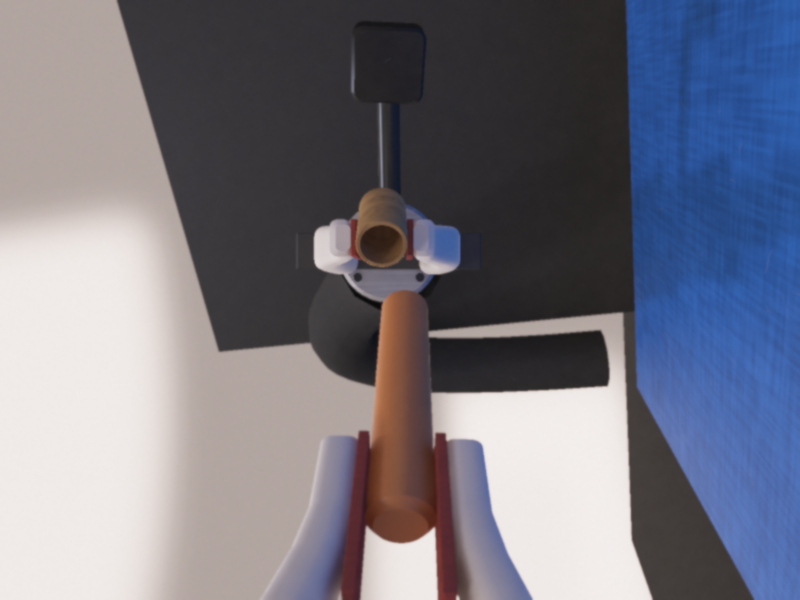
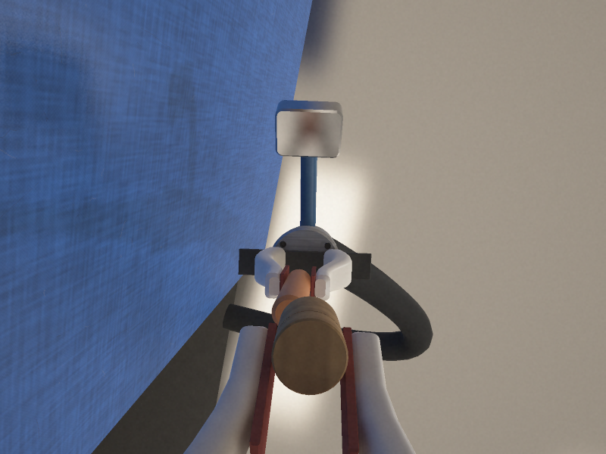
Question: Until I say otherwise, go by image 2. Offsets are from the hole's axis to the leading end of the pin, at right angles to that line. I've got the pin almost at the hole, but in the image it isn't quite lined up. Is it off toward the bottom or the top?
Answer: bottom
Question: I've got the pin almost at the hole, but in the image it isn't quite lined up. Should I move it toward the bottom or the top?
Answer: top
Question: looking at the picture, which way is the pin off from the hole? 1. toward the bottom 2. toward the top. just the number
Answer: 1
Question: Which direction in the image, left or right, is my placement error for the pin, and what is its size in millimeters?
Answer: Left, 8 mm
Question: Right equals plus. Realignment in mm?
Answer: 8 mm
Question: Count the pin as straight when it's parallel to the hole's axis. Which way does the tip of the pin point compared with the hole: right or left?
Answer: Left
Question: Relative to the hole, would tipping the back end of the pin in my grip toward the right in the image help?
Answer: No
